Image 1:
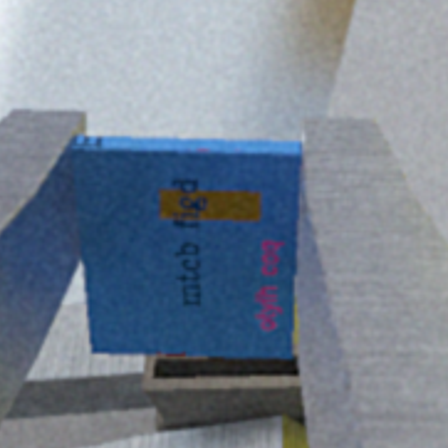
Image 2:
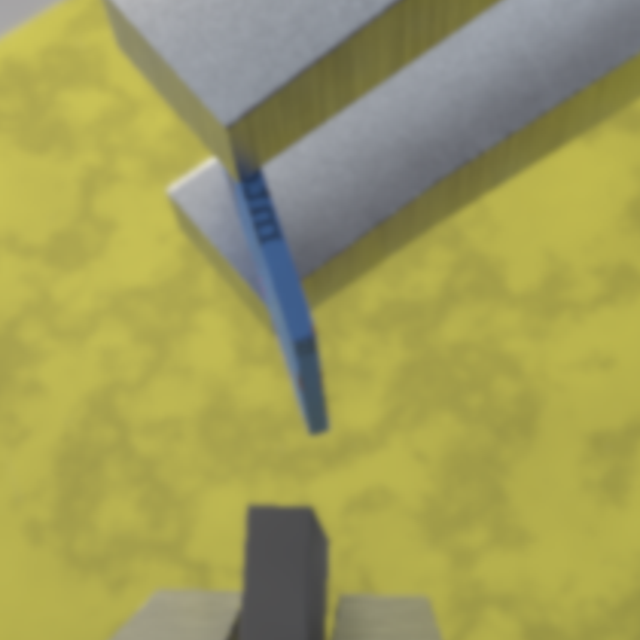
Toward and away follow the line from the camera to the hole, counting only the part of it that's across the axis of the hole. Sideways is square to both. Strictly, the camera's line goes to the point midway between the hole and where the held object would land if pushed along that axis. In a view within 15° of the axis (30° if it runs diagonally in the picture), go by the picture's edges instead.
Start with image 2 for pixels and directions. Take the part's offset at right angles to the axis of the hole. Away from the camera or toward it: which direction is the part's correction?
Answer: Away from the camera.
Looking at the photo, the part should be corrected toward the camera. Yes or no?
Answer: No
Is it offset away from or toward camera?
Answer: Toward
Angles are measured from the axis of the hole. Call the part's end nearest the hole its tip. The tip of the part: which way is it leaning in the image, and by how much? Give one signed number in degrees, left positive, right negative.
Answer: -19°
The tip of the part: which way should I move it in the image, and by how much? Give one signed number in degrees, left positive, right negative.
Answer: 19°
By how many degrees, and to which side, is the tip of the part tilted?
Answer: 19° to the right
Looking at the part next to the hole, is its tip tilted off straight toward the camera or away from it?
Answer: Its tip is tilted off toward the camera.
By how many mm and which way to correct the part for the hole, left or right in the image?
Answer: 1 mm left
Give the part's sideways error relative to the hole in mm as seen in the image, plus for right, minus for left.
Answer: +1 mm
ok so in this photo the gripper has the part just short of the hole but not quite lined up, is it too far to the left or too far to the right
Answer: too far to the right
